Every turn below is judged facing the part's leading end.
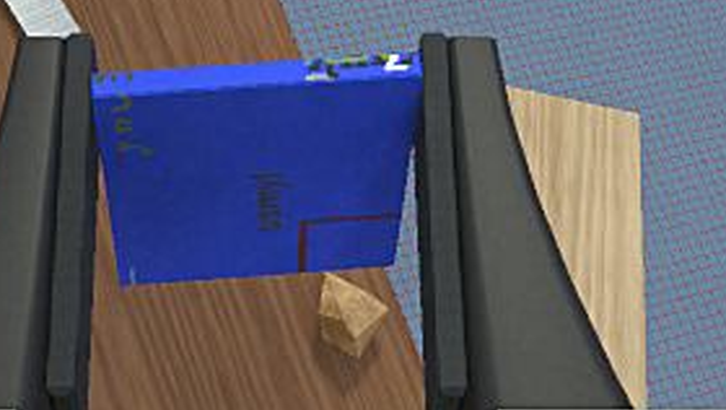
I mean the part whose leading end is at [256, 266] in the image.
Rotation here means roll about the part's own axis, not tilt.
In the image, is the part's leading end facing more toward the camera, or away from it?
Away
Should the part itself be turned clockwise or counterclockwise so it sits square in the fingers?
Counterclockwise
